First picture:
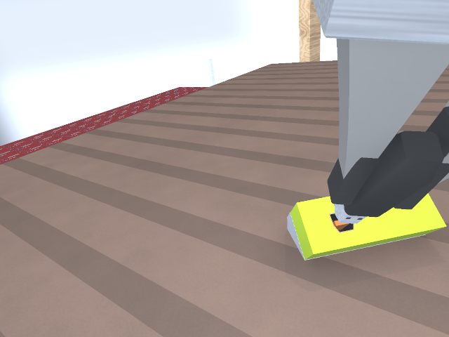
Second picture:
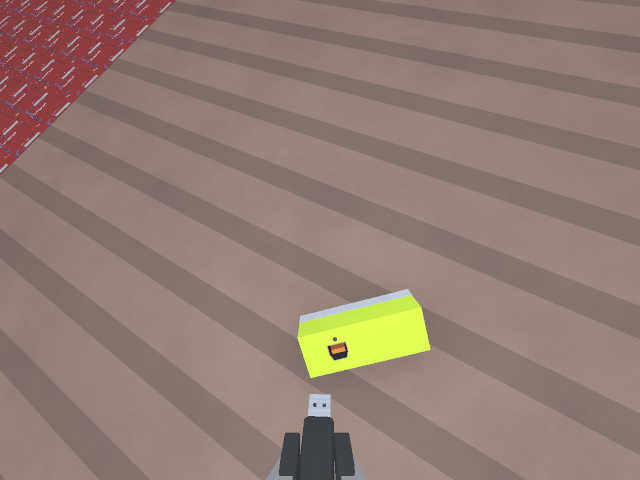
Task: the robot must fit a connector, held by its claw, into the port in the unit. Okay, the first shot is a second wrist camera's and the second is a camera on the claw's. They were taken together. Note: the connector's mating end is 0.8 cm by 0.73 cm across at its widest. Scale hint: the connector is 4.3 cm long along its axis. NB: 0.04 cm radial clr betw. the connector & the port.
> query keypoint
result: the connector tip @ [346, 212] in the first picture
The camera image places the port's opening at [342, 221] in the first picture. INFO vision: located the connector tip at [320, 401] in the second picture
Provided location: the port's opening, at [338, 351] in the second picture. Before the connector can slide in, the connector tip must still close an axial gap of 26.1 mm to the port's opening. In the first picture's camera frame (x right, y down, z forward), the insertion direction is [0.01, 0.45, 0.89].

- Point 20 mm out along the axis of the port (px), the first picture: [363, 206]
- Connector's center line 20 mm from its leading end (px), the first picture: [371, 190]
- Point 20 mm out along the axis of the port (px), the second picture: [341, 380]
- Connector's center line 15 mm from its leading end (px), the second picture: [318, 434]
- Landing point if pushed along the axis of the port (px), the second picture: [320, 361]
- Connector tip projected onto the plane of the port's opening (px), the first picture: [323, 232]

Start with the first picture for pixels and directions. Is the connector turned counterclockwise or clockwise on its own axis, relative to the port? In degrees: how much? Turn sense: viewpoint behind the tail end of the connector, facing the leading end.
Clockwise, 16 degrees

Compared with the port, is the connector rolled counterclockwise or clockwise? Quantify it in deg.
Clockwise, 16 degrees

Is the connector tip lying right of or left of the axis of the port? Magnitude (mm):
Left, 9 mm

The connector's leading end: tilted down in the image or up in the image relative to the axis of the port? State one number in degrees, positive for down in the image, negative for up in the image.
0

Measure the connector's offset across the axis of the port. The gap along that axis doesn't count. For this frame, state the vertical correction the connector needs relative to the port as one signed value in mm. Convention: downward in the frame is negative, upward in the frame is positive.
+4 mm

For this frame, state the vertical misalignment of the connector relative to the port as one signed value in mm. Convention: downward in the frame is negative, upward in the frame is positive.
-4 mm
